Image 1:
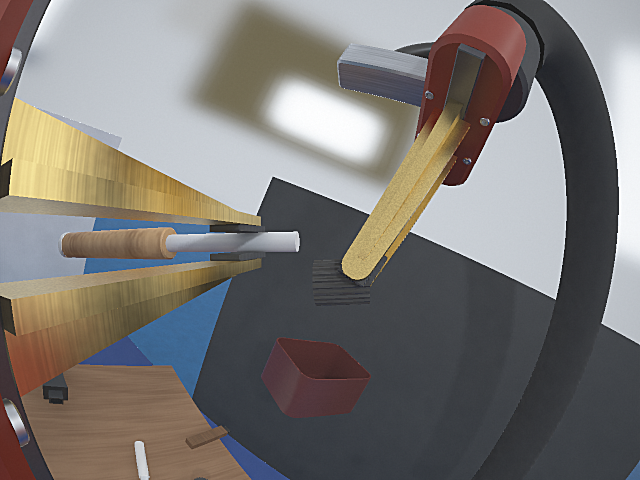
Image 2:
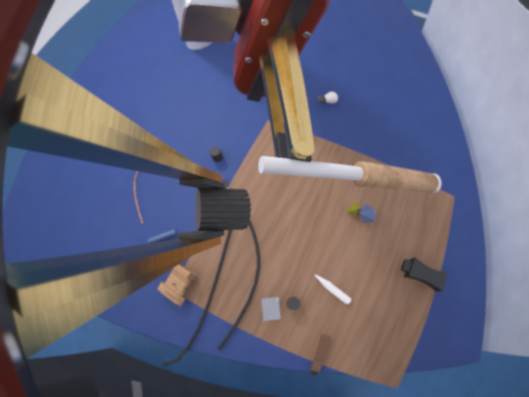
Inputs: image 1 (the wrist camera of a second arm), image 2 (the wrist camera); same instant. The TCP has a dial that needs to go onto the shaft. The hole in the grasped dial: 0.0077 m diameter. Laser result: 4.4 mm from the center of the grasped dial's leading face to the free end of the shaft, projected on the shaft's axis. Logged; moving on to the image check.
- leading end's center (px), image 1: (315, 283)
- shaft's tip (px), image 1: (297, 241)
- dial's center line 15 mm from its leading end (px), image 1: (351, 281)
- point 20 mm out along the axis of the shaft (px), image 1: (351, 241)
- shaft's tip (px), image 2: (261, 164)
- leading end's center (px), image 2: (244, 209)
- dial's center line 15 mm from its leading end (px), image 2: (212, 209)
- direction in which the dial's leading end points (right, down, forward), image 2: [0.92, 0.01, 0.40]
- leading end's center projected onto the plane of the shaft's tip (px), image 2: (252, 209)
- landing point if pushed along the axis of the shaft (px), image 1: (305, 282)
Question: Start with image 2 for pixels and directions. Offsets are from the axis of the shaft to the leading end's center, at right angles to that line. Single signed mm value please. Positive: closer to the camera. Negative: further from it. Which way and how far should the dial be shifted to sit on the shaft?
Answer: 9.3
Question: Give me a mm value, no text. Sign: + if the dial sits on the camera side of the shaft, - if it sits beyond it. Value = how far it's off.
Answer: -9.3
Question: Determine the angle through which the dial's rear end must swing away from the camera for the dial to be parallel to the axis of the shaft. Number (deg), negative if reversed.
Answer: +3
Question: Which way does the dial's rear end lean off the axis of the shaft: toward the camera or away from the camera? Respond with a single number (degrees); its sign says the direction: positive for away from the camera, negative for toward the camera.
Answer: -3
